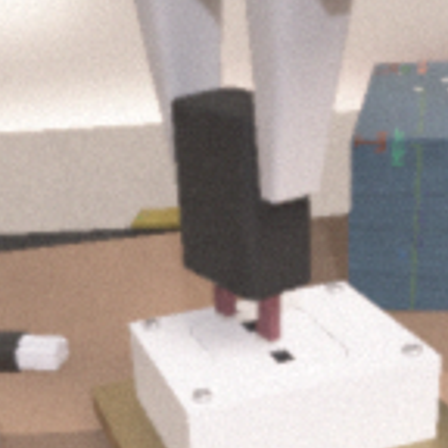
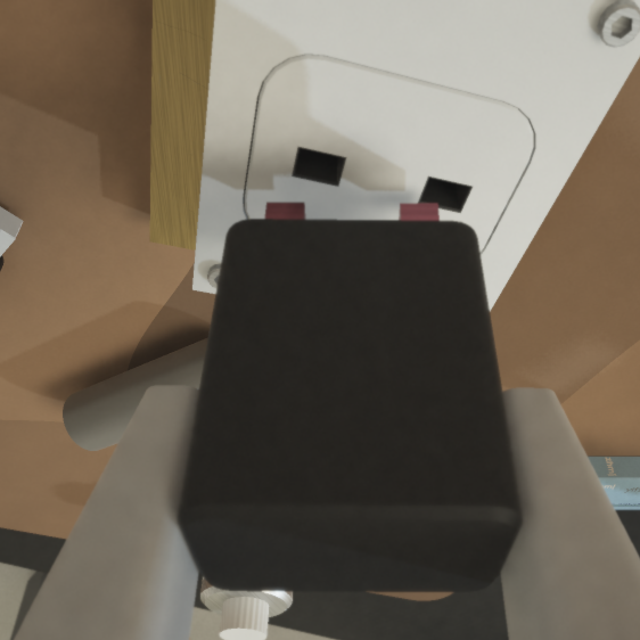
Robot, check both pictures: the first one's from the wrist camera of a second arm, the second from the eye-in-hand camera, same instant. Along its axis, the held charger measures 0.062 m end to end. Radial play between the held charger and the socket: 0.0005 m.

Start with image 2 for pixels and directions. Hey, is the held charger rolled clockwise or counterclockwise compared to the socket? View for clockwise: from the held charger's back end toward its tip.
Counterclockwise
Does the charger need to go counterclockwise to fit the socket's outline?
No
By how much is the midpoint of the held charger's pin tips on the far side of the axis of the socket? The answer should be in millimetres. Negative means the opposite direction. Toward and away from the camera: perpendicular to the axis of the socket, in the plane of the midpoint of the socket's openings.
2.9
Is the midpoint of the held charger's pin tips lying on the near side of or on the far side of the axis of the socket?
Far side
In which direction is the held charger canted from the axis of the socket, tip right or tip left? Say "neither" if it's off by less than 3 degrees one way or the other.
neither
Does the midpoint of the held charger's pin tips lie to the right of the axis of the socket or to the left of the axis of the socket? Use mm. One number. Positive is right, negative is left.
-5.2
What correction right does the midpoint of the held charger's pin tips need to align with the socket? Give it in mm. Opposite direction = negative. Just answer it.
5.2
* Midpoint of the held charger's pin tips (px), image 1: [247, 325]
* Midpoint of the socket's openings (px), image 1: [266, 340]
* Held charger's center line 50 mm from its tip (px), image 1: [239, 149]
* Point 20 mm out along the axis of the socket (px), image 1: [264, 274]
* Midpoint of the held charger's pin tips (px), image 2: [352, 210]
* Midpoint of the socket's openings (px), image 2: [383, 181]
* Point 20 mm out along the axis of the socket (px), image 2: [386, 262]
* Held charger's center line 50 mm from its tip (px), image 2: [350, 465]
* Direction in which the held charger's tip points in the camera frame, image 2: [0.00, -0.81, 0.59]
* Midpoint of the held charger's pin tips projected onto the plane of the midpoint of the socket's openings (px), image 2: [352, 196]
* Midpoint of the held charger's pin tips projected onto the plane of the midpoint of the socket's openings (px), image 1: [247, 337]
